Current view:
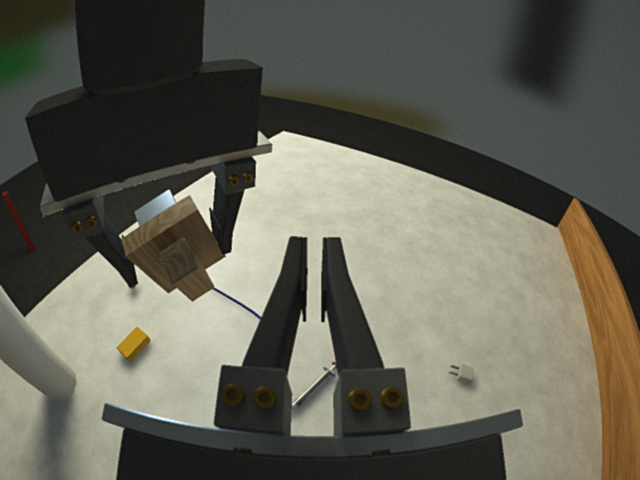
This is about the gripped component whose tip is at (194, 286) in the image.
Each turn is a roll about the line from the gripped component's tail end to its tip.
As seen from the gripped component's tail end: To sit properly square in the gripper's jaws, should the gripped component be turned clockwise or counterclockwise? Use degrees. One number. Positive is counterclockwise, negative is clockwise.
17
